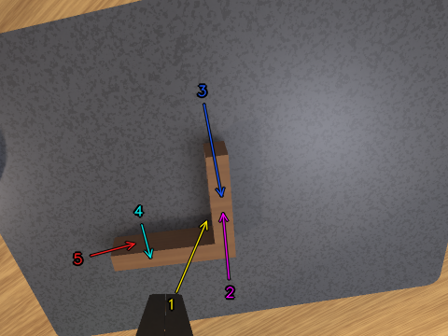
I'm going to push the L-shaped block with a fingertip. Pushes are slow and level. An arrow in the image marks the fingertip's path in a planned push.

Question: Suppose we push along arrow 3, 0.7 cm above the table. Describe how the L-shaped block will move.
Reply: It slides, and turns clockwise by about 15° (seen from above).
